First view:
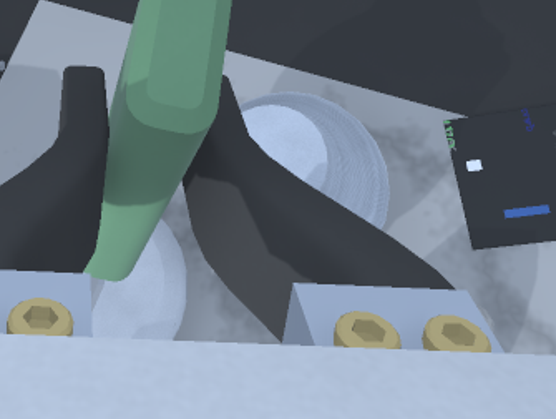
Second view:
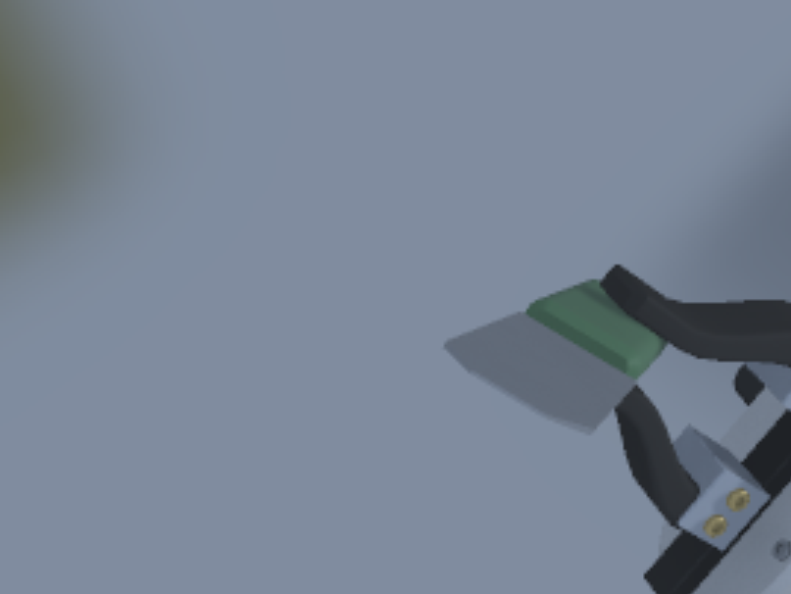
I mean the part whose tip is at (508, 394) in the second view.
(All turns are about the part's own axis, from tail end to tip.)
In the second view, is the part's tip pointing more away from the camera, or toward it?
Toward

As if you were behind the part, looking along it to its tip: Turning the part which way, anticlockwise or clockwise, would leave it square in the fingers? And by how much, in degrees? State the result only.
Anticlockwise, 9.1°
